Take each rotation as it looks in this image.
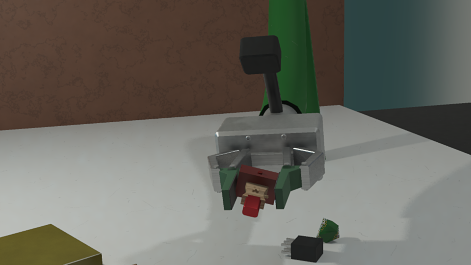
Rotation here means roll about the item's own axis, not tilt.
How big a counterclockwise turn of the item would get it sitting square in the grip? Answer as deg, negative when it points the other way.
+17
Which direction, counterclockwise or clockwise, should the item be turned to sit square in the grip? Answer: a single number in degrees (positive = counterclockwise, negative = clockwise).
+17
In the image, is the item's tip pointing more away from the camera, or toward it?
Toward
